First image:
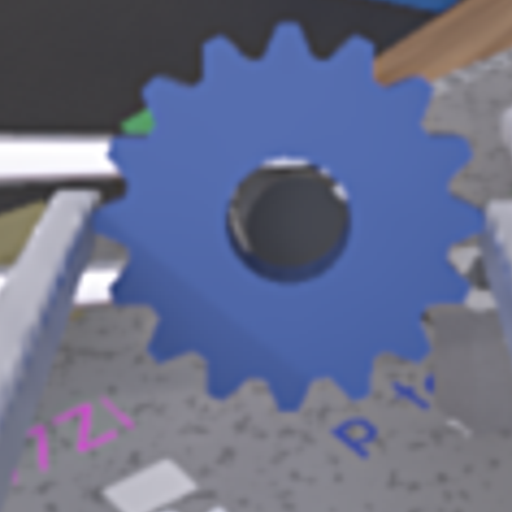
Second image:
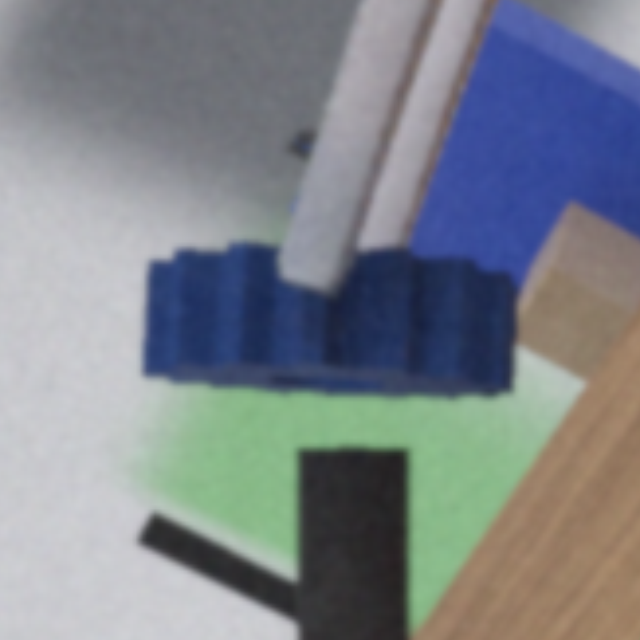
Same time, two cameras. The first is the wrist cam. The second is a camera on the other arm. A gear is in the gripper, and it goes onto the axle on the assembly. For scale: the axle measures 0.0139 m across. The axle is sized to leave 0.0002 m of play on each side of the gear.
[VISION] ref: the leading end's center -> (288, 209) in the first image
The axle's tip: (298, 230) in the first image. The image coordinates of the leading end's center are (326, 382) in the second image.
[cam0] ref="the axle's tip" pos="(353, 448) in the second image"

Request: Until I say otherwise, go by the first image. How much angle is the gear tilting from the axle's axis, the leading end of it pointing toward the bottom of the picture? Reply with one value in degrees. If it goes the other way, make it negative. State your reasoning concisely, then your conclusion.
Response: Leading end at (288, 209)
10 mm back along its center line: (288, 219)
If it were straight, that would be at (288, 214)
The difference has a component of 4.4 px toward the bottom of the picture
At about 8.61 px/mm, that's 4.4 / 8.61 = 0.5 mm
Its rear end leans asin(0.5 / 10) = 3° that way, so its leading end points toward the top of the picture
Answer: -3
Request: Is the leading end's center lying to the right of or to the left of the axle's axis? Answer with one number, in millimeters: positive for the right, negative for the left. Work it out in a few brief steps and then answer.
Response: Leading end at (288, 209), axle at (298, 230)
Gap along the axis ≈ 7.9 mm
Pushed straight on, it lands at (288, 206)
Its miss has a component of 9.8 px to the left
Scale that way ≈ 7.75 px/mm
Offset = 9.8 / 7.75 = 1.3 mm
Answer: -1.3
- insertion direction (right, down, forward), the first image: [0.01, -0.04, 1.00]
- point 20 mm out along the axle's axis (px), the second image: (353, 285)
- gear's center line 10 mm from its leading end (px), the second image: (331, 301)
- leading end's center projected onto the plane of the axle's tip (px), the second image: (326, 448)
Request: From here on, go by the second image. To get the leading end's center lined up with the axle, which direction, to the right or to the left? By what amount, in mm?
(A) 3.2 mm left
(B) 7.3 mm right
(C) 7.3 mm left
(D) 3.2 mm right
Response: D
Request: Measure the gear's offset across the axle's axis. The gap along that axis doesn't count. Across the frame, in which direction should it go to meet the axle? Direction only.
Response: right
